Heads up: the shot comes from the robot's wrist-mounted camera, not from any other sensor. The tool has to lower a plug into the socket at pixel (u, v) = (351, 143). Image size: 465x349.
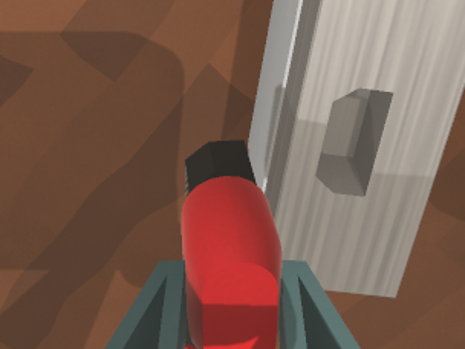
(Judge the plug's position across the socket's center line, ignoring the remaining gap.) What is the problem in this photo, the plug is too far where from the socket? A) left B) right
A
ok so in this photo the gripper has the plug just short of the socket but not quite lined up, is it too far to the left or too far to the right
too far to the left
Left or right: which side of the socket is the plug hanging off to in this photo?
left
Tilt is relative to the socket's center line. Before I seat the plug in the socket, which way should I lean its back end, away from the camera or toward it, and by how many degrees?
Toward the camera, by 2 degrees.
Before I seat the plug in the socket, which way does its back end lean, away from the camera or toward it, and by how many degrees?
Away from the camera, by 2 degrees.
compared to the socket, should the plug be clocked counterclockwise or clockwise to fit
clockwise
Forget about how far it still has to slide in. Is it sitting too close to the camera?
No
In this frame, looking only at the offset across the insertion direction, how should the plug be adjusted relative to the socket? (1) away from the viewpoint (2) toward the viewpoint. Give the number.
2
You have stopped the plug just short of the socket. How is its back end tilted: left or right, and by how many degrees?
Right, 6°
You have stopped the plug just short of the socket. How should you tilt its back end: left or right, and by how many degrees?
Left, 6°
